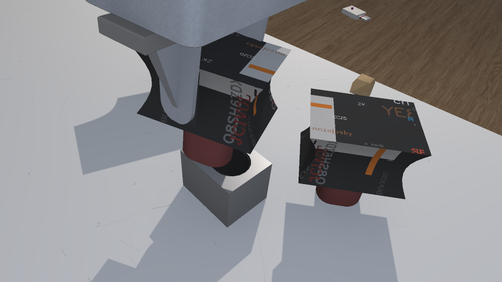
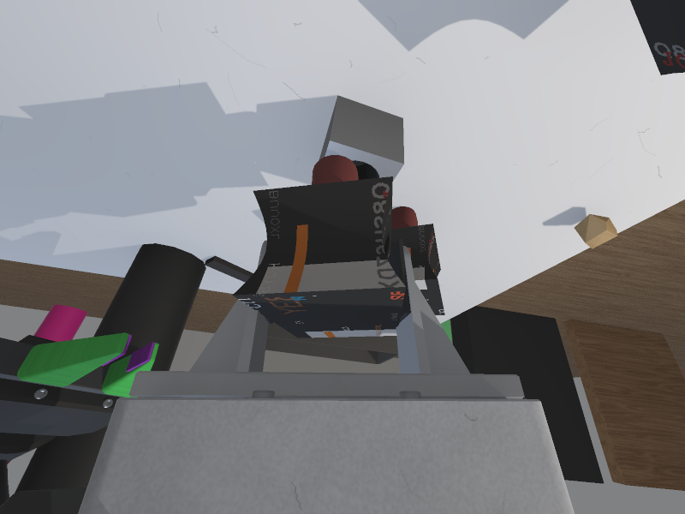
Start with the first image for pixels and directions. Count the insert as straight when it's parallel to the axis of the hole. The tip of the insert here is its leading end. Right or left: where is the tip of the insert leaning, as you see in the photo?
left
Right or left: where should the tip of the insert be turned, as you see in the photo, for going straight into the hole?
right
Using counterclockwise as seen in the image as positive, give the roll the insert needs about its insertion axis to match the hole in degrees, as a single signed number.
-25
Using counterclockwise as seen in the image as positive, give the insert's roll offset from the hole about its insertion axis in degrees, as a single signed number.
25
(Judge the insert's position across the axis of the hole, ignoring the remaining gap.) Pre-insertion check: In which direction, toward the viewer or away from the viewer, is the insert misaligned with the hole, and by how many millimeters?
Toward the viewer, 1.2 mm
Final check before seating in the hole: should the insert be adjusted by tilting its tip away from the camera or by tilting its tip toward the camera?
It should be adjusted by tilting its tip 4° away from the camera.
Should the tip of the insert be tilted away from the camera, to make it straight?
Yes
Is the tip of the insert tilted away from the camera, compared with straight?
No
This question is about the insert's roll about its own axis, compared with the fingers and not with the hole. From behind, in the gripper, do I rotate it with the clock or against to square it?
with
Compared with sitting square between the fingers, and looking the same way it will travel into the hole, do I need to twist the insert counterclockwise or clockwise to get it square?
clockwise
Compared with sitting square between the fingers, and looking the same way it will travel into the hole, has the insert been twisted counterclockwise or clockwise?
counterclockwise
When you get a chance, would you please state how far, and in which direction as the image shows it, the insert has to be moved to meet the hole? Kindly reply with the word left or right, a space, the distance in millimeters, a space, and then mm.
right 10.5 mm
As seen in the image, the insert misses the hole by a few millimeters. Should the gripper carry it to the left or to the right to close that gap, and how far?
To the right, 10.5 mm
